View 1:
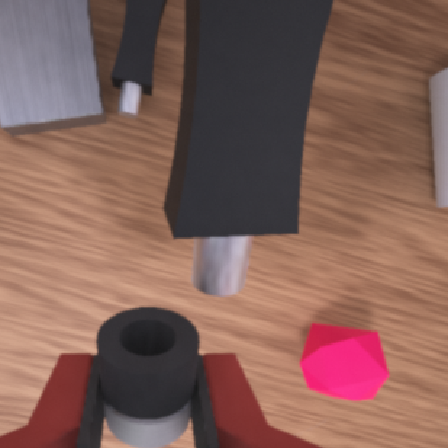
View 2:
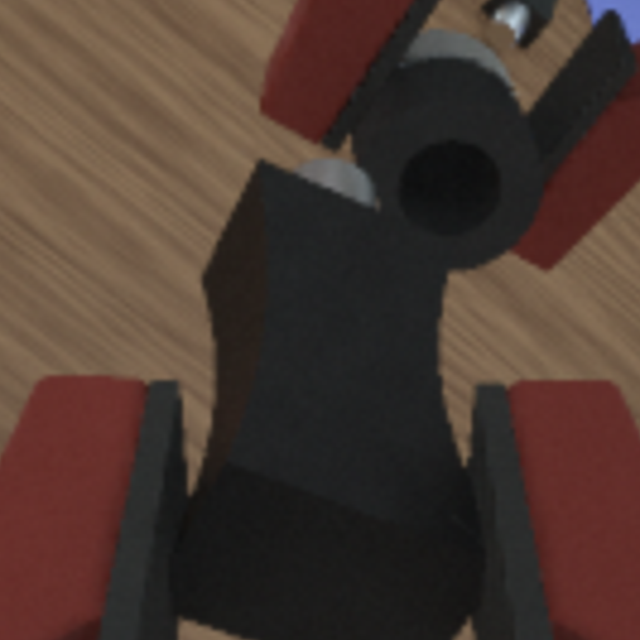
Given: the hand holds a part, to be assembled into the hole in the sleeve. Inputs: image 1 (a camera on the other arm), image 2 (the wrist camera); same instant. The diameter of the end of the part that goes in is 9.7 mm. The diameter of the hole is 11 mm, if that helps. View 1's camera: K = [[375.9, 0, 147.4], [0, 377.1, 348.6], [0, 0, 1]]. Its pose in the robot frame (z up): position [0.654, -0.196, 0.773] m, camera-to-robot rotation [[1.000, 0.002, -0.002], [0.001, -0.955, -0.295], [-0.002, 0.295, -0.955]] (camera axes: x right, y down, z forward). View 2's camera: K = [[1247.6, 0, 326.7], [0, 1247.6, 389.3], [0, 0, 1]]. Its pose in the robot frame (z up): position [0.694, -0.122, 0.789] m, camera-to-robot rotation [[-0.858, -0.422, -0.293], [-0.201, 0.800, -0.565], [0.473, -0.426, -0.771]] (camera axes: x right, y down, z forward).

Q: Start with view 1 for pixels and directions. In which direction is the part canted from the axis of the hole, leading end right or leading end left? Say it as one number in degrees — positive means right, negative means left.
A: 0
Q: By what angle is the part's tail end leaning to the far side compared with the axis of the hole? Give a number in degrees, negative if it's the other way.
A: 2
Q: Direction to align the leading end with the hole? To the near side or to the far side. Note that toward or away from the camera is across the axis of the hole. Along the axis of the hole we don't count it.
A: near side
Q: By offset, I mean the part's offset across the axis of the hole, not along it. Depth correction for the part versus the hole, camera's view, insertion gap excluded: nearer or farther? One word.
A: nearer
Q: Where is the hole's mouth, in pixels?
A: (147, 336)
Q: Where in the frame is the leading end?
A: (217, 283)
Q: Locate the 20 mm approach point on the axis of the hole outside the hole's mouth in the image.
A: (147, 238)
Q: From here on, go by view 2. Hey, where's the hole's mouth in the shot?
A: (449, 189)
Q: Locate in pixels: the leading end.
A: (326, 201)
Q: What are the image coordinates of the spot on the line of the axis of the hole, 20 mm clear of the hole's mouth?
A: (470, 280)
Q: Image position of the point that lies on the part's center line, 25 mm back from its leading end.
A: (326, 342)
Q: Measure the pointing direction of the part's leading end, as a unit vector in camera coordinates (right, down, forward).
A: [0.00, -0.58, 0.82]
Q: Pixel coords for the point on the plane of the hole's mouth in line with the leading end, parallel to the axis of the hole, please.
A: (325, 162)
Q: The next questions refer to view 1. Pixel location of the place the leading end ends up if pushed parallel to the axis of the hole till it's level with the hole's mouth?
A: (211, 324)
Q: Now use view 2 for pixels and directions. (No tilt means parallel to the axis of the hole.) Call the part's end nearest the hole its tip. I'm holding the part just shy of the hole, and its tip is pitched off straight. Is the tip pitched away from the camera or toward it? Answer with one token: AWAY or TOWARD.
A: TOWARD
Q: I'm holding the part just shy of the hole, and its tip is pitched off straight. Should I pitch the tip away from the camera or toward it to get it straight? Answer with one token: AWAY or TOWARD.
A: AWAY
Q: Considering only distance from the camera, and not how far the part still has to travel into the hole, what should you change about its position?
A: Move it farther from the camera
